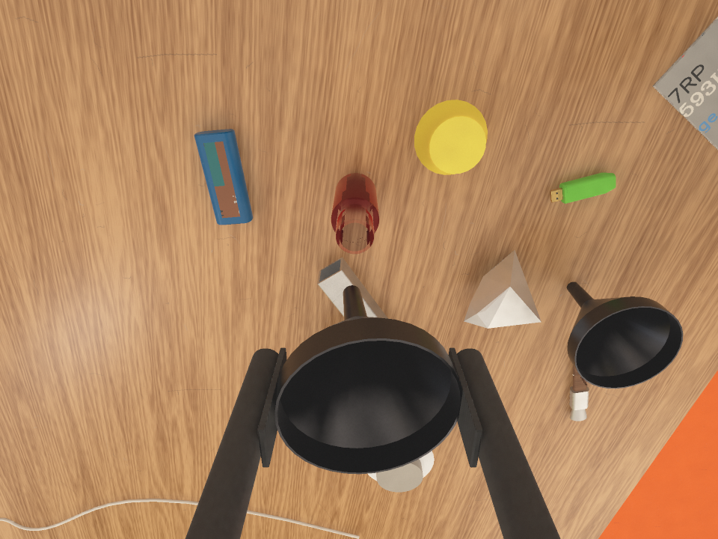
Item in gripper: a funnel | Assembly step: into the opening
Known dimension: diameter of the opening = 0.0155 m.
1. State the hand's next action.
Tilt the funnel's tail end 6 degrees left, pivoting on its leading end. Shift the funnel 17 mm toward the camera. Then slide it straight in.
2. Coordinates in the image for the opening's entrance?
[354, 237]
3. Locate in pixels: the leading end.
[351, 292]
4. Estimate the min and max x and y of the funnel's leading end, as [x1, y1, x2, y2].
[343, 285, 360, 300]
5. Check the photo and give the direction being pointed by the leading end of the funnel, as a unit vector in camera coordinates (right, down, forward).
[-0.10, -0.48, 0.87]
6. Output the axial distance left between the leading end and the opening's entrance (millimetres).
26 mm
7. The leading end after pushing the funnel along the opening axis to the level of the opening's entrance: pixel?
[352, 266]
